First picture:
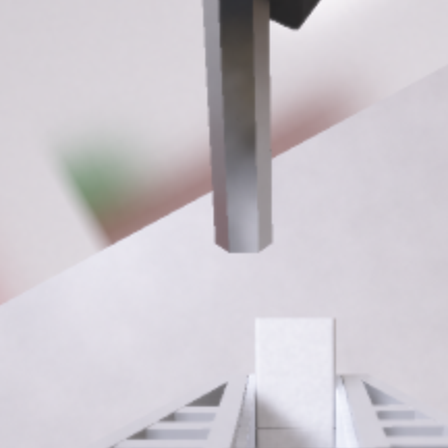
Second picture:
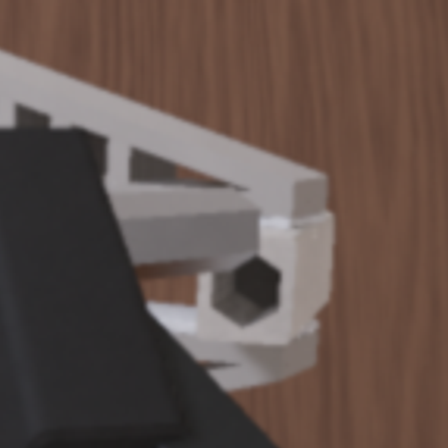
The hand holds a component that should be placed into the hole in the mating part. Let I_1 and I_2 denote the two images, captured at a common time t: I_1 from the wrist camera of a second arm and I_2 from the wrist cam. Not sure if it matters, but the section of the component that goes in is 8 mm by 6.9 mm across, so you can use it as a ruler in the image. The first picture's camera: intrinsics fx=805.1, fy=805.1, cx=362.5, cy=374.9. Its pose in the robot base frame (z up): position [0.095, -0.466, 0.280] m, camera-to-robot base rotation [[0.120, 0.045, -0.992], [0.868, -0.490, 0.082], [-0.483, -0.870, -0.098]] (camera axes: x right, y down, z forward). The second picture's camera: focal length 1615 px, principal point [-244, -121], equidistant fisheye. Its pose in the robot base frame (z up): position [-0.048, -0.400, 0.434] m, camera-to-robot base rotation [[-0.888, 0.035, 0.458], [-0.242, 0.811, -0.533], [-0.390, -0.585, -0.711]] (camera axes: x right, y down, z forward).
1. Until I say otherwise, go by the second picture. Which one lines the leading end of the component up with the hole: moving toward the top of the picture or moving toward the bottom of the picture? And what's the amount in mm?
7 mm down
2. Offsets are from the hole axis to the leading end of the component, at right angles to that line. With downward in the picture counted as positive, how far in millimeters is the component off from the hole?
-7 mm
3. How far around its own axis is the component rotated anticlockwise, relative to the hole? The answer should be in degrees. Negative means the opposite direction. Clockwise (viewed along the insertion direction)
3
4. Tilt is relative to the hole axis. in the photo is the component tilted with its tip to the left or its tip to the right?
right
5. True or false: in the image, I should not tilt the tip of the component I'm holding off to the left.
False
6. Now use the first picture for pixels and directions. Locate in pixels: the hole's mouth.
[295, 319]
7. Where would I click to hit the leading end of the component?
[243, 243]
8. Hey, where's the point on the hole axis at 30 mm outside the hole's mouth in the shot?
[294, 105]
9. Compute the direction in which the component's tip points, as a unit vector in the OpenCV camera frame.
[-0.04, 0.86, 0.51]
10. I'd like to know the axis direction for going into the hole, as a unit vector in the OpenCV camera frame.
[0.00, 1.00, 0.05]
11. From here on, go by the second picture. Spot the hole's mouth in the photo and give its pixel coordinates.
[245, 289]
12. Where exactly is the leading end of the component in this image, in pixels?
[231, 228]
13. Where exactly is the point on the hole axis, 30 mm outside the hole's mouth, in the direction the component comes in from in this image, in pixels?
[183, 332]
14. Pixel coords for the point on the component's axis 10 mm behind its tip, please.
[163, 234]
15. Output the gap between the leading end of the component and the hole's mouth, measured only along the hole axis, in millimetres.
11
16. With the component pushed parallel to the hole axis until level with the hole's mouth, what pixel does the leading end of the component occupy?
[250, 219]
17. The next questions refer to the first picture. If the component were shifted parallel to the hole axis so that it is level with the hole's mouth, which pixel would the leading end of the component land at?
[244, 319]
